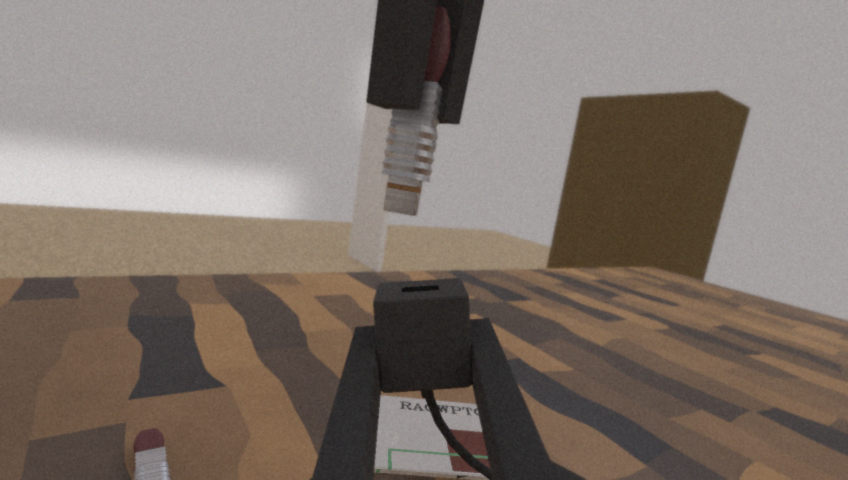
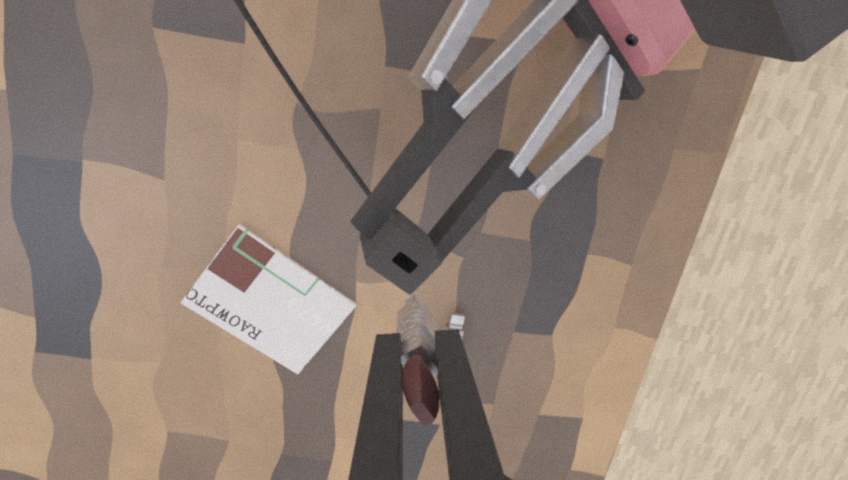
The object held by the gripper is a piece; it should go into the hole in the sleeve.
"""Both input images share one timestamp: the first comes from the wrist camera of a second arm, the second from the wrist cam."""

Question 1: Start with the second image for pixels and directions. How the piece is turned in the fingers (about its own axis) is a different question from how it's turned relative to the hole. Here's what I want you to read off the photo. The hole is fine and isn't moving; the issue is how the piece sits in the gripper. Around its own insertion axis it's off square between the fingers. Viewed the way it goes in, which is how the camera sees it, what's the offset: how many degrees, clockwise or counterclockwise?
29 degrees counterclockwise
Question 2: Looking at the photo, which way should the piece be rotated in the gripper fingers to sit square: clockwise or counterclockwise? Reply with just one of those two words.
clockwise
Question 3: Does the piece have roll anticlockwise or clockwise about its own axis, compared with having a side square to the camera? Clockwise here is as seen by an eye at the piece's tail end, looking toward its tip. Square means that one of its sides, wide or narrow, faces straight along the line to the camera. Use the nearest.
Anticlockwise
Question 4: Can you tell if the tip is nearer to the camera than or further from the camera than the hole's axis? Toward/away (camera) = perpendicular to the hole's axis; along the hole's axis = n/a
Further
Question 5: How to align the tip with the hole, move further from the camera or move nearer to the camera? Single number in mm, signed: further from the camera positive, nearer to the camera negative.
-5.6
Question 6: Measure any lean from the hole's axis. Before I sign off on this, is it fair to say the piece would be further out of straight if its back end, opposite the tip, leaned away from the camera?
No
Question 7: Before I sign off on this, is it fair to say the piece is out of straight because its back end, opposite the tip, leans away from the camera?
No
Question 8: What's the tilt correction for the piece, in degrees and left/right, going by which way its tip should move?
8° left
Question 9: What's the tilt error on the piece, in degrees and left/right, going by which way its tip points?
8° right
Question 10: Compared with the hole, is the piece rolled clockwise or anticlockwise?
Clockwise
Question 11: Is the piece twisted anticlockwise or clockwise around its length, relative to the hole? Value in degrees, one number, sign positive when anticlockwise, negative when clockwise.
-15
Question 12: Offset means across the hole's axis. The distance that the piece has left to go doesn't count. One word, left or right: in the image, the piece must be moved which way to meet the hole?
right
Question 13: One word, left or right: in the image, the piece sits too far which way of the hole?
left
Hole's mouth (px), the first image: (420,288)
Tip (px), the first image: (400,213)
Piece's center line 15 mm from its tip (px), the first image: (409,155)
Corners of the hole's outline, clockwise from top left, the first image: (401,287), (438,285), (439,290), (401,292)
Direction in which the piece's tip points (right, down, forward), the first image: [-0.17, 0.98, 0.13]
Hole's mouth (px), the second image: (405,262)
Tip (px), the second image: (416,306)
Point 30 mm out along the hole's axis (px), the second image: (423,310)
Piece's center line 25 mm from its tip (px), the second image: (418,348)
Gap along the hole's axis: 19.5 mm
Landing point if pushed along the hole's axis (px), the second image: (404,276)
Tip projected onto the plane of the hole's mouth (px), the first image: (405,285)
